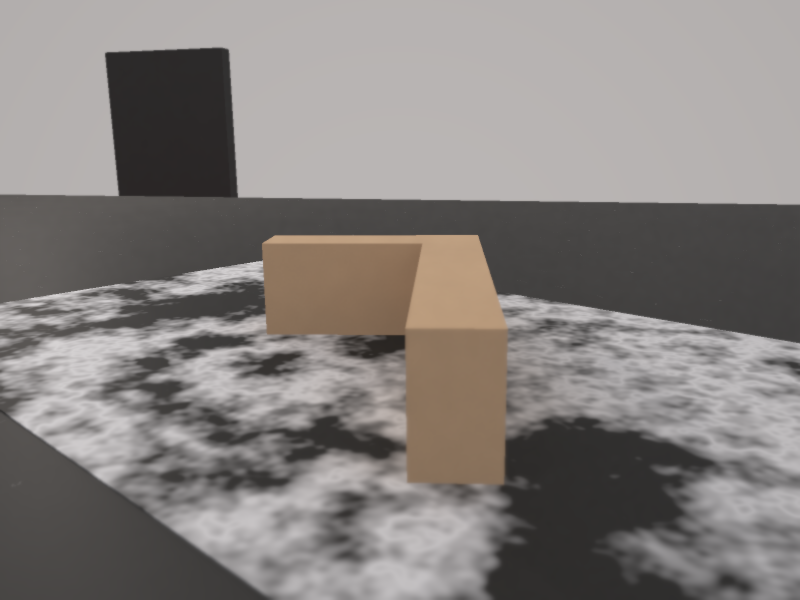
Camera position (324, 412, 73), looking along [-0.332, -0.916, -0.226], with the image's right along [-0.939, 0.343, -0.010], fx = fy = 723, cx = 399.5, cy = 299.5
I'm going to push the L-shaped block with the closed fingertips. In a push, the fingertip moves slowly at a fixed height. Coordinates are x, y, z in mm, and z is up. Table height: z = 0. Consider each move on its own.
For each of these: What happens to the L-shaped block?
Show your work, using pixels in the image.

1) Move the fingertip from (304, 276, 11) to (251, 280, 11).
Center of mass: (415, 309)
Path: (267, 453) to (509, 422)
Looking along the push, its line passes 81 mm right of the center of mass.
Pushing on the right turns it counterclockwise.
Answer: It slides, and turns counterclockwise by about 20° (seen from above).

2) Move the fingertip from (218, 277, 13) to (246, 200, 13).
Center of mass: (415, 309)
Path: (628, 388) to (406, 323)
Looking along the push, its line passes 3 mm left of the center of mass.
The fingertip meets that side 46° from head-on, so it slides along it, and the force ends up left of the center of mass.
That turns it clockwise.
Answer: It slides, and turns clockwise by about 10° (seen from above).

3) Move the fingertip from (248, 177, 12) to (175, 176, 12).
Center of mass: (415, 309)
Path: (377, 312) to (556, 294)
Looking along the push, its line passes 23 mm left of the center of mass.
Pushing on the left turns it clockwise.
Answer: It slides, and turns clockwise by about 40° (seen from above).
